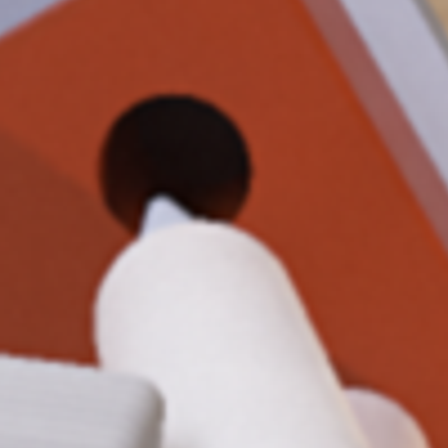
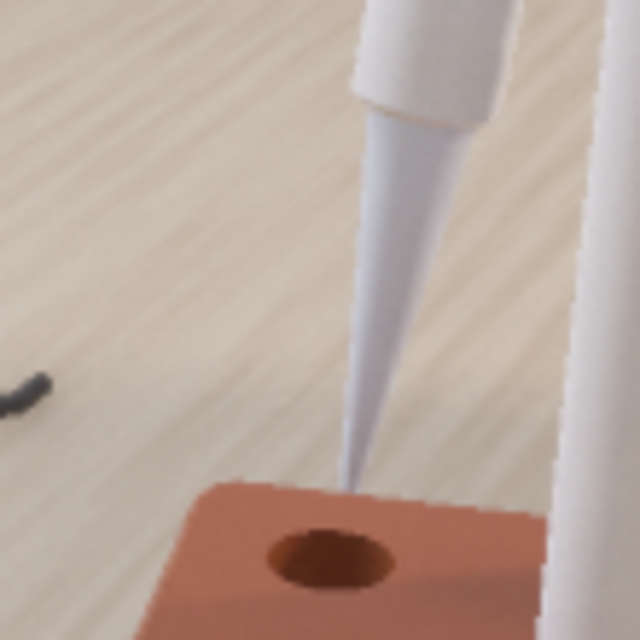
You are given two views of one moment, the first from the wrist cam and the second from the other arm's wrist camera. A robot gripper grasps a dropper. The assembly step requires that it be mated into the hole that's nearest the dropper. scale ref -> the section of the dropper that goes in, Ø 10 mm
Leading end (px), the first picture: (161, 211)
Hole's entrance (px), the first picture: (174, 170)
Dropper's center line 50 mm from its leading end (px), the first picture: (211, 367)
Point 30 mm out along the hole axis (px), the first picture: (142, 228)
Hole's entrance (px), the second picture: (330, 560)
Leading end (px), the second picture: (349, 489)
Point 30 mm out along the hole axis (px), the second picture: (348, 269)
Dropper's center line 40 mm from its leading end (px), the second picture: (431, 71)
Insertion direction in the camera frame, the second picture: [-0.04, 0.84, 0.54]
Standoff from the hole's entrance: 8.6 mm
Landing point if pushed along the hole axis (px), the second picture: (344, 568)
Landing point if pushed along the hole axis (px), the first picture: (170, 195)
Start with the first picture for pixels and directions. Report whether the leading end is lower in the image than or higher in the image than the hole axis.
Lower
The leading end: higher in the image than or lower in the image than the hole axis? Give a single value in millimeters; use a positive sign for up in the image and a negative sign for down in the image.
-2.0
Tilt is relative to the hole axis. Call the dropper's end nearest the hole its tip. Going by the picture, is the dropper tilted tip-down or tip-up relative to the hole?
tip-up
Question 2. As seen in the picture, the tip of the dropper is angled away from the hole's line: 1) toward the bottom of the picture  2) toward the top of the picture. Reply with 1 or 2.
2
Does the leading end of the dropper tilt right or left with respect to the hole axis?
Left
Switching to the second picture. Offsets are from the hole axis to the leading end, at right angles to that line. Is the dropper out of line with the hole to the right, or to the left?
right
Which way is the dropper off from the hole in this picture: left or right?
right
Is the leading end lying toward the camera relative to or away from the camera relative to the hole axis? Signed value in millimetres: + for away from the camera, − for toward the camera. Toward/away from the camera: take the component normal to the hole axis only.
-1.5
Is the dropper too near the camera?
Yes
